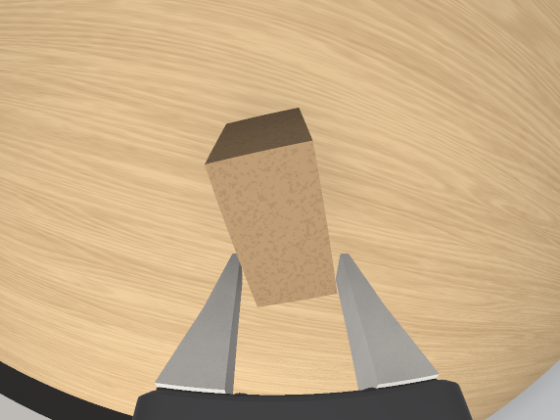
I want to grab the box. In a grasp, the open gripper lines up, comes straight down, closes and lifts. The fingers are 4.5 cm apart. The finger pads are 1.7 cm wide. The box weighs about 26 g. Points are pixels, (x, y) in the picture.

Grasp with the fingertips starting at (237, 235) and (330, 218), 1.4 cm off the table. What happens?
It's held firmly, and lifts cleanly.
